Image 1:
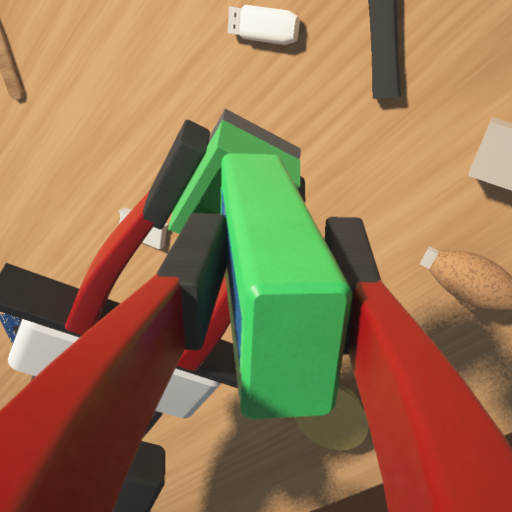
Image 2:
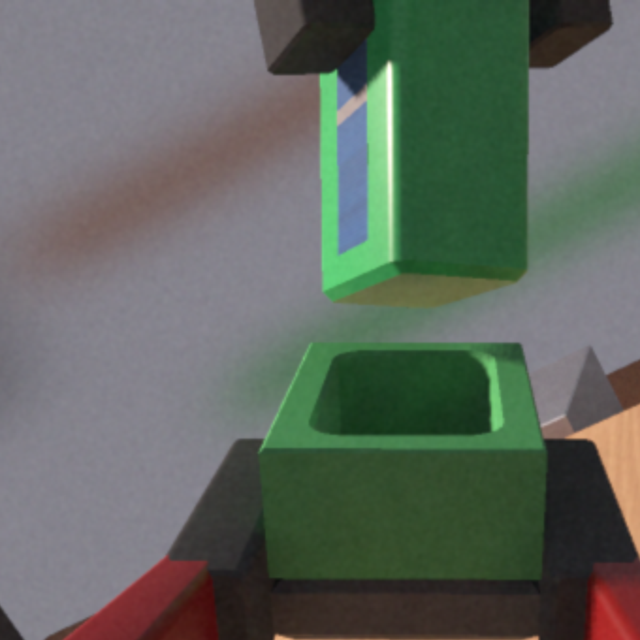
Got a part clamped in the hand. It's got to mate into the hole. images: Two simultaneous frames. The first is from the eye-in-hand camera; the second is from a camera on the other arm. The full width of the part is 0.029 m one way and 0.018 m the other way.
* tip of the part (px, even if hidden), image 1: x=250, y=199
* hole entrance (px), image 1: x=231, y=209
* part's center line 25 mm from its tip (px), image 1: x=259, y=231
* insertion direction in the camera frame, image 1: [0.03, -0.72, 0.69]
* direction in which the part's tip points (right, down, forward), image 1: [-0.16, -0.46, 0.88]
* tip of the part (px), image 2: x=418, y=292
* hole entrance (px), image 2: x=410, y=387
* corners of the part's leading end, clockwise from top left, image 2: x=329, y=302, x=403, y=273, x=521, y=281, x=431, y=308
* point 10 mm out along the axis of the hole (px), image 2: x=408, y=304
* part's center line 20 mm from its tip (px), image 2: x=418, y=134
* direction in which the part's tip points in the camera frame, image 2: [0.00, 1.00, 0.07]
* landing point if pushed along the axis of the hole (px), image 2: x=419, y=355
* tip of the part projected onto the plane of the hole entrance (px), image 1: x=252, y=182

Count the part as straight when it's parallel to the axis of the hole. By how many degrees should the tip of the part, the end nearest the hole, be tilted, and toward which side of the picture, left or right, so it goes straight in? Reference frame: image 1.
7° to the right

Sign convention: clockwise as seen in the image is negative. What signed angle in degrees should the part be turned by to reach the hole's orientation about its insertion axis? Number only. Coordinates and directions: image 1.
-25

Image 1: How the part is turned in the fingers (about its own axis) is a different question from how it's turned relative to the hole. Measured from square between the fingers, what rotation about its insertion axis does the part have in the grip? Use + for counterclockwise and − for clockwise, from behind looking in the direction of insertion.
-3°

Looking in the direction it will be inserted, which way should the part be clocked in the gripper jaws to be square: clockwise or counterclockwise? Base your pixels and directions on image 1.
Counterclockwise

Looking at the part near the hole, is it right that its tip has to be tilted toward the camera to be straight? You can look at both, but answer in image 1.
Yes

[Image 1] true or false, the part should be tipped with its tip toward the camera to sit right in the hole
true

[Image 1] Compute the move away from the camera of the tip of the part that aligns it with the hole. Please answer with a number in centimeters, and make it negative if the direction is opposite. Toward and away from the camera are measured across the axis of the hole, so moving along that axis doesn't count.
1.24

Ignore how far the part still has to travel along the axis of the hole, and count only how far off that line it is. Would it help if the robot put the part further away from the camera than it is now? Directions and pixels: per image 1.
Yes

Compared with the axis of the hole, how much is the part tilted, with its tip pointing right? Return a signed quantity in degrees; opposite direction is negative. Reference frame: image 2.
0
